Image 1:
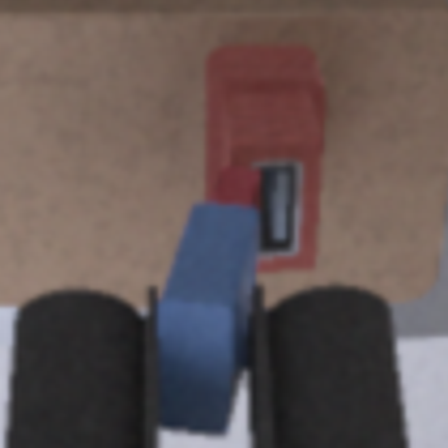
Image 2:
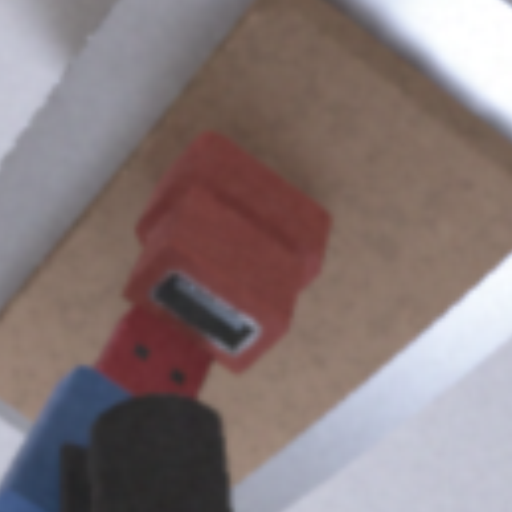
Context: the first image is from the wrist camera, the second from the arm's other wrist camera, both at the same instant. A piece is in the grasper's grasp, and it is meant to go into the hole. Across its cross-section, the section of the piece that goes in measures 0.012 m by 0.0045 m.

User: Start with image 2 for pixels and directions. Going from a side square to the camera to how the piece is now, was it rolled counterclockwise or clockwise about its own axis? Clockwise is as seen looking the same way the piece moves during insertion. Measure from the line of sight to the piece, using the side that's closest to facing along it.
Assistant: Clockwise
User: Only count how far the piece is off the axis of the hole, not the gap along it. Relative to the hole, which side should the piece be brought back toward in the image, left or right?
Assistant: Right
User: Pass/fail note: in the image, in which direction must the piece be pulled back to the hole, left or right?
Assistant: Right
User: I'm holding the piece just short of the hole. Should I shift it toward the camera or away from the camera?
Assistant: I should shift it toward the camera.
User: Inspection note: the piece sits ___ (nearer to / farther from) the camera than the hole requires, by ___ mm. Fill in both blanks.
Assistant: Farther from, 3.5 mm
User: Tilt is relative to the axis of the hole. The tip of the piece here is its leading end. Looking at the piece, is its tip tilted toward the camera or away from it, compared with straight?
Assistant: toward
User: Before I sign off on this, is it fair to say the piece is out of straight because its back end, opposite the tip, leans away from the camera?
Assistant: Yes
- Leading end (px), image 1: (240, 209)
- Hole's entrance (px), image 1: (274, 210)
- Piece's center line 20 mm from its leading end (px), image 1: (212, 310)
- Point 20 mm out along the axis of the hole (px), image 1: (290, 309)
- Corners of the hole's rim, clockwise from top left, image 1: (254, 165), (297, 164), (292, 252), (251, 253)
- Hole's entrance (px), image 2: (204, 312)
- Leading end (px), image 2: (168, 336)
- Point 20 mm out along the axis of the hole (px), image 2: (160, 426)
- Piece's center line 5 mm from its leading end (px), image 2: (152, 367)
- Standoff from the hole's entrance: 0.25 cm
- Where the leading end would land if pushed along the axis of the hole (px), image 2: (173, 324)
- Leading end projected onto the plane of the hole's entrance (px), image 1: (239, 198)
